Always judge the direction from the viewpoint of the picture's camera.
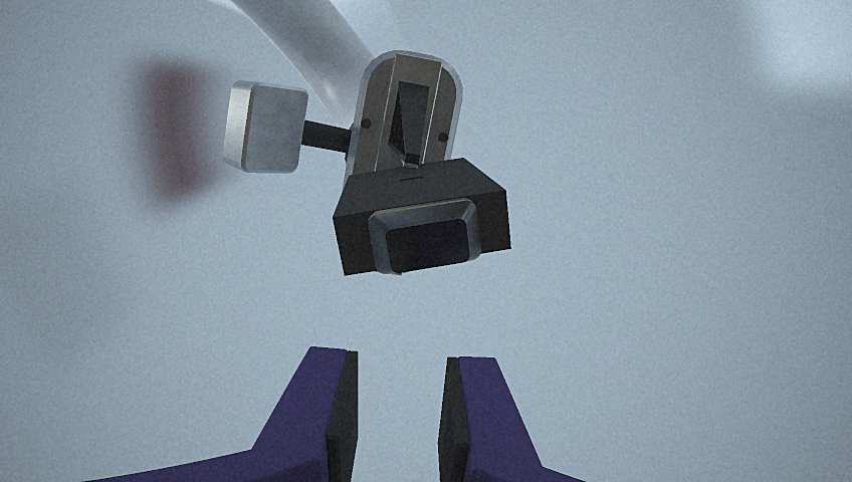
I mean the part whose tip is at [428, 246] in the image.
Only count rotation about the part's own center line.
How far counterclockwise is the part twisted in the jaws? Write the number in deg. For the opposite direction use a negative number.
19
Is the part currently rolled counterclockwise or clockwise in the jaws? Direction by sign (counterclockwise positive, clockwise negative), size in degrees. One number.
19
